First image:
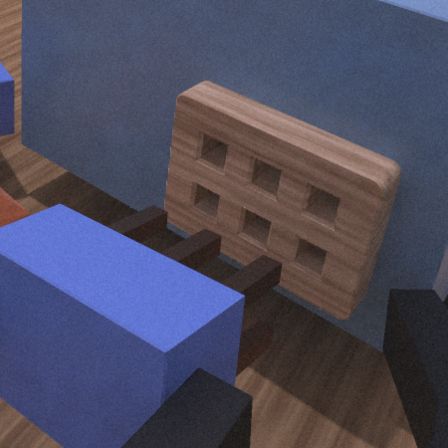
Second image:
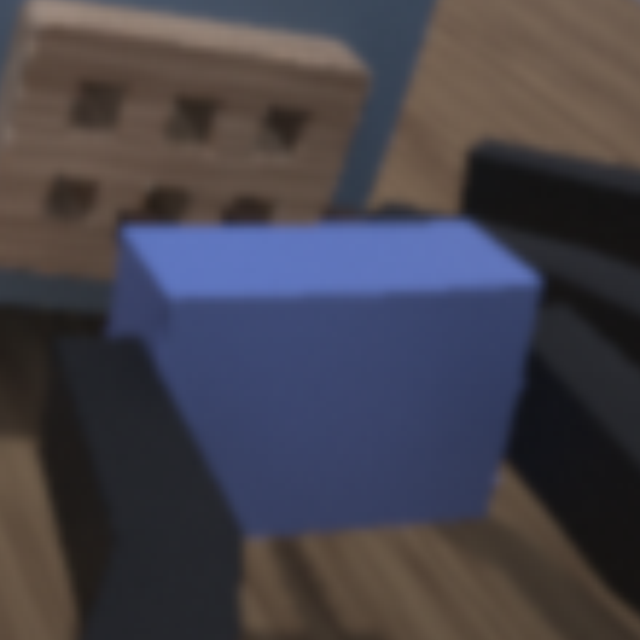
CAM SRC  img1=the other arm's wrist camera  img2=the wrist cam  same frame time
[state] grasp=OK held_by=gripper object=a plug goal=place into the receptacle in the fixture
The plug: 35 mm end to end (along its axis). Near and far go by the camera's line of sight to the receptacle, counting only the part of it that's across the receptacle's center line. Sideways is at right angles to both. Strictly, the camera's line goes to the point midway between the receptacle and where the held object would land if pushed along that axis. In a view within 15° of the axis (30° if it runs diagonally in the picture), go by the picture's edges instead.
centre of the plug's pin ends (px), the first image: [209, 272]
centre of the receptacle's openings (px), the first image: [259, 204]
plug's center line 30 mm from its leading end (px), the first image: [83, 351]
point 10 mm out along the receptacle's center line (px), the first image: [230, 228]
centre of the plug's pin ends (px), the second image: [228, 274]
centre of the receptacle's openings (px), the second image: [179, 168]
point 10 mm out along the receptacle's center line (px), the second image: [205, 207]
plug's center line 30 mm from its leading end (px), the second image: [323, 394]
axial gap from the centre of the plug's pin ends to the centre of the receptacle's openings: 18 mm
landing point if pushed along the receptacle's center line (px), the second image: [180, 199]
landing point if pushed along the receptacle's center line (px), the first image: [262, 224]
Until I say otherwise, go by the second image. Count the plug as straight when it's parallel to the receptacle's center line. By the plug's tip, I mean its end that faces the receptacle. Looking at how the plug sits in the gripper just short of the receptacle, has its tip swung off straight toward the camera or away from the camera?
Its tip has swung 8° away from the camera.
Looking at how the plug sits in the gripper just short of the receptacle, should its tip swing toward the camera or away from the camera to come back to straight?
Its tip should swing 8° toward the camera.
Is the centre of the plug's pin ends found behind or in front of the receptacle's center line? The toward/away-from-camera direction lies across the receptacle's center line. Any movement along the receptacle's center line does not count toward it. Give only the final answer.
behind
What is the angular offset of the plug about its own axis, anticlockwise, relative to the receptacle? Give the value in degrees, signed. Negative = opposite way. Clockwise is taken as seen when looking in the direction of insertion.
+8
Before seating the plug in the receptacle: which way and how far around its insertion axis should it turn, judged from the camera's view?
clockwise 8°
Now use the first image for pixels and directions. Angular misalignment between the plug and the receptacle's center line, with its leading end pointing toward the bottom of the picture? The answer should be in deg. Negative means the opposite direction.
+7
